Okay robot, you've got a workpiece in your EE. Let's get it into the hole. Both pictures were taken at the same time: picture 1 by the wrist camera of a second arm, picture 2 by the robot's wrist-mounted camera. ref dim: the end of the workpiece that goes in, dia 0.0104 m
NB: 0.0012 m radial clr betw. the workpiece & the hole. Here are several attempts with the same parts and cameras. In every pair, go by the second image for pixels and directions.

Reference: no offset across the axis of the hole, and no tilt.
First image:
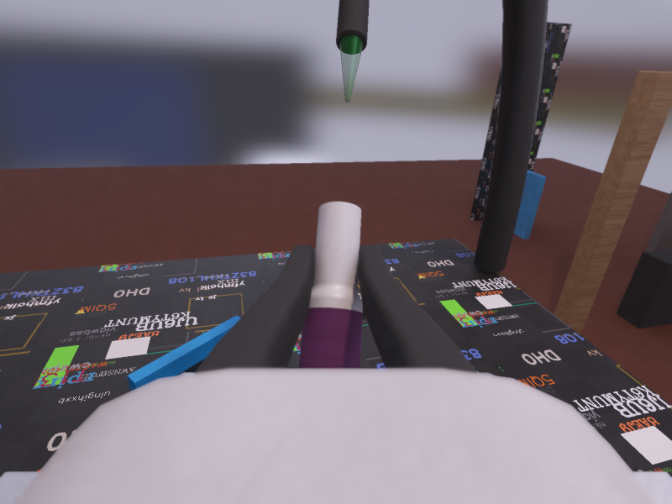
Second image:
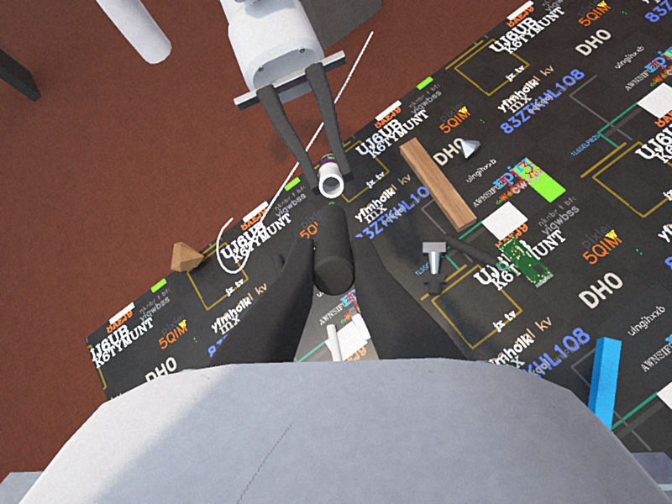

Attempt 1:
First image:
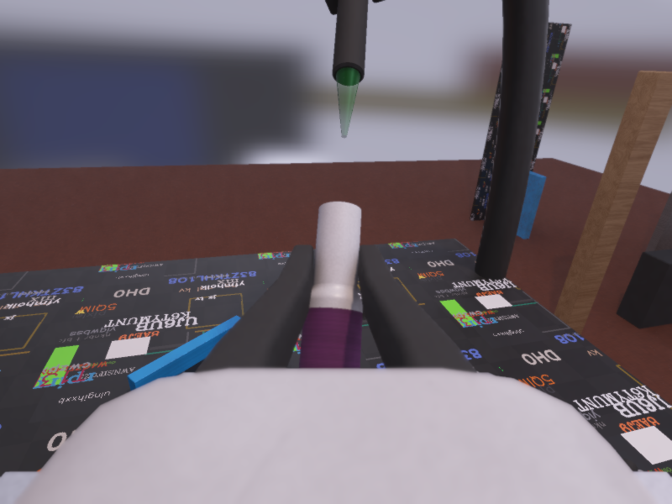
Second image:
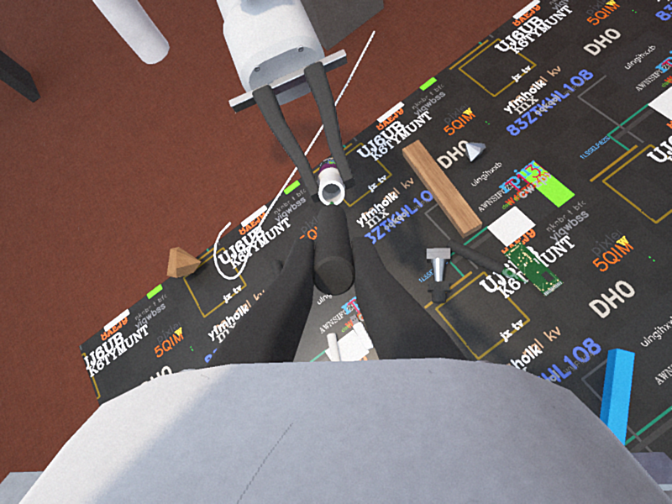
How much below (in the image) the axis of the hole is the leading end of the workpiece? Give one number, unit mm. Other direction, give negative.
-1
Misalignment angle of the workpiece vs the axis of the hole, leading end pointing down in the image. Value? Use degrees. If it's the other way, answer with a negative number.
-0.1

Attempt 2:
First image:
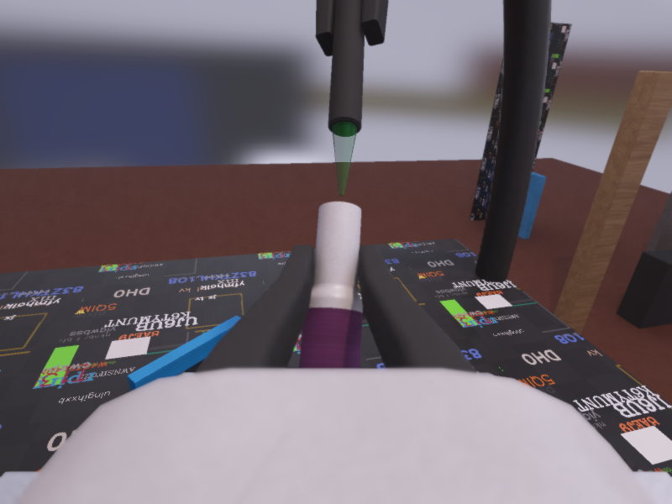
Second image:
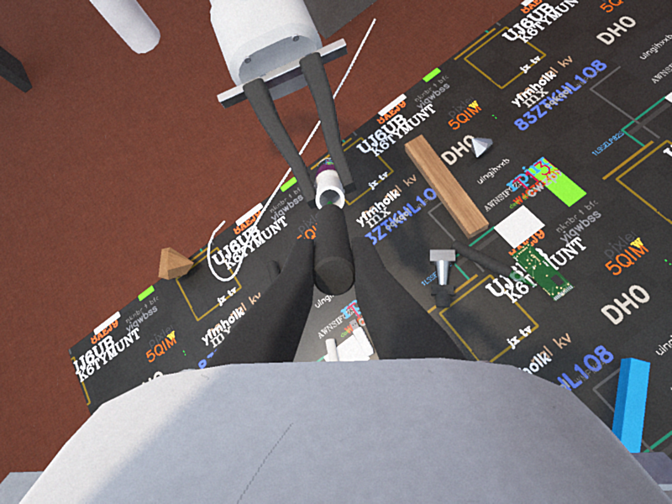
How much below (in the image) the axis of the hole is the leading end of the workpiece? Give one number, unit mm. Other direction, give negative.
0
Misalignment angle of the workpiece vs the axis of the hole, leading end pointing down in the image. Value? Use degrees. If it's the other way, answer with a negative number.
1.1

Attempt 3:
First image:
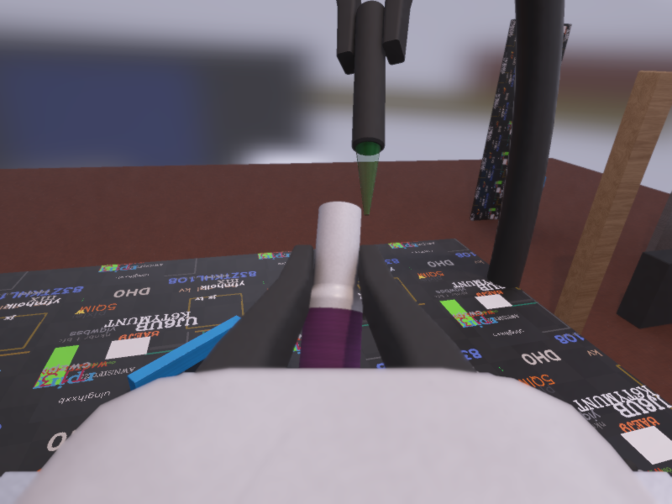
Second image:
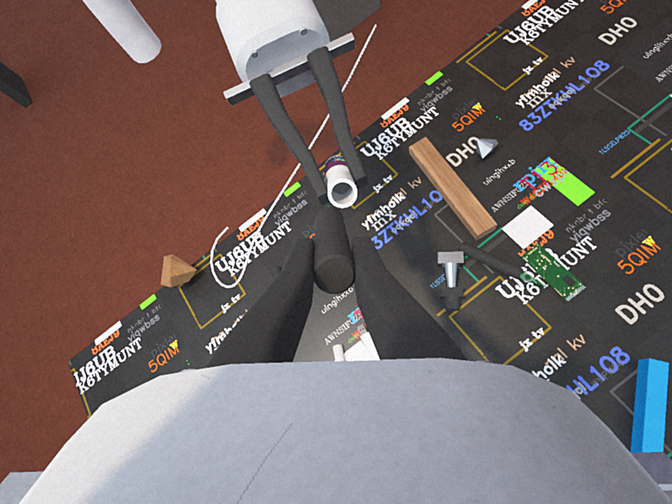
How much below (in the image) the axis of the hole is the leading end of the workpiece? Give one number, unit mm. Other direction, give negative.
8
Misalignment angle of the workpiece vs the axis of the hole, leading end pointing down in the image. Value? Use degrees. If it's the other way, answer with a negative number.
1.1
